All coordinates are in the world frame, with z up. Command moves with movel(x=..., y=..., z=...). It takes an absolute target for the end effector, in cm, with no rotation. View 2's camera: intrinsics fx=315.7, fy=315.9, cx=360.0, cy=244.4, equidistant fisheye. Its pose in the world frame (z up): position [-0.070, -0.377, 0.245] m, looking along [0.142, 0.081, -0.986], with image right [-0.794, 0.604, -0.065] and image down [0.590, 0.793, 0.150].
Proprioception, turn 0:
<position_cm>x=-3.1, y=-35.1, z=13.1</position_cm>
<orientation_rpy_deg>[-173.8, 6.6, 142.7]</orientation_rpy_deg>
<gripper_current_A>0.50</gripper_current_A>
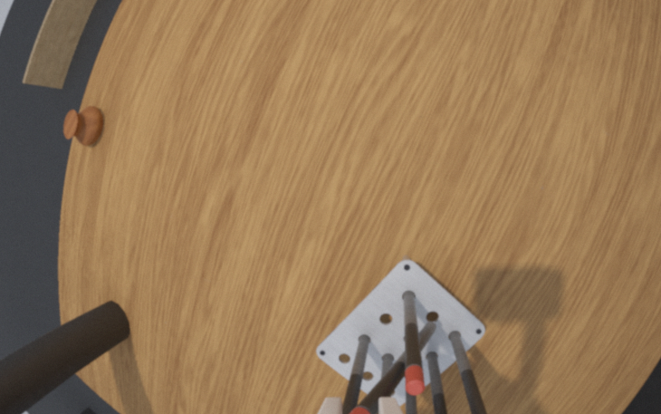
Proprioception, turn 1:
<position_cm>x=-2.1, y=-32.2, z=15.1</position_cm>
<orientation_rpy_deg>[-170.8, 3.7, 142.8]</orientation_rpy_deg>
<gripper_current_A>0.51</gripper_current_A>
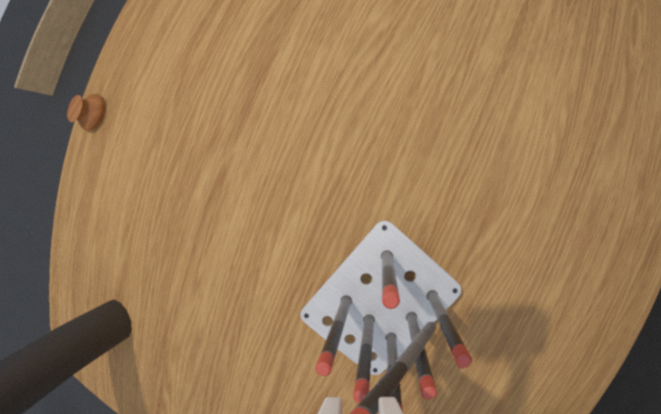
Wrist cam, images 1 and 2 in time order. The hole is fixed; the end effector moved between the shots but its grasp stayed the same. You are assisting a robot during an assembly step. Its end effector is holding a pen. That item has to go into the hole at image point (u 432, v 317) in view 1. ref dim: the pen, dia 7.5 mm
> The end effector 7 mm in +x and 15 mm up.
movel(x=-1.4, y=-32.2, z=16.6)

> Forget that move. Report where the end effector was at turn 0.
x=-3.1, y=-35.1, z=13.1

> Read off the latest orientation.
[-170.8, 3.7, 142.8]
